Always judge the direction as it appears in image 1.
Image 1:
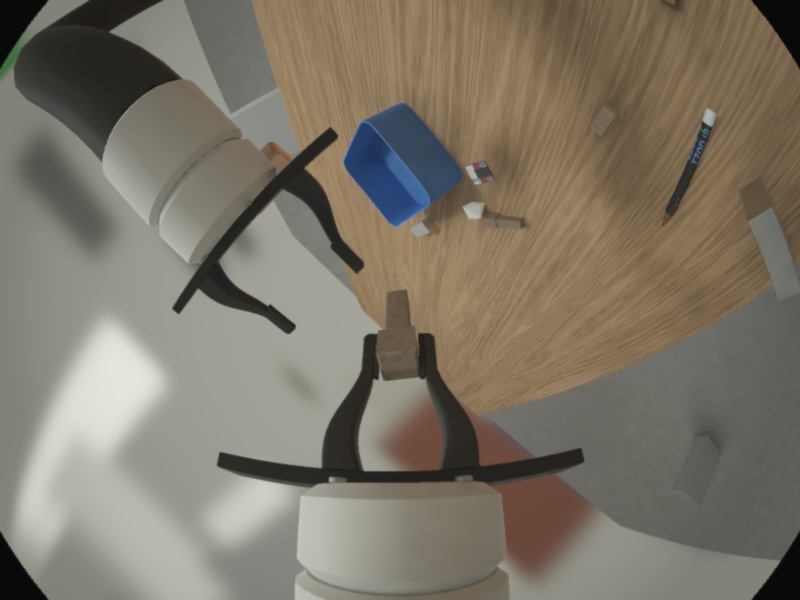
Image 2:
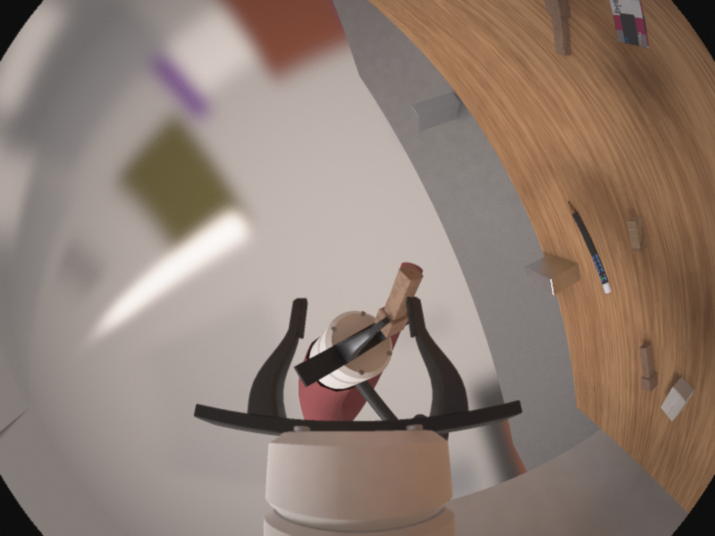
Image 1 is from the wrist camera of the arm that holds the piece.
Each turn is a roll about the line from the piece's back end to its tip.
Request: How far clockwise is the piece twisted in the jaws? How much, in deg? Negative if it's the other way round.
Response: -8
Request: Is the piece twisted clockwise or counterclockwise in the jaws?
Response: Counterclockwise
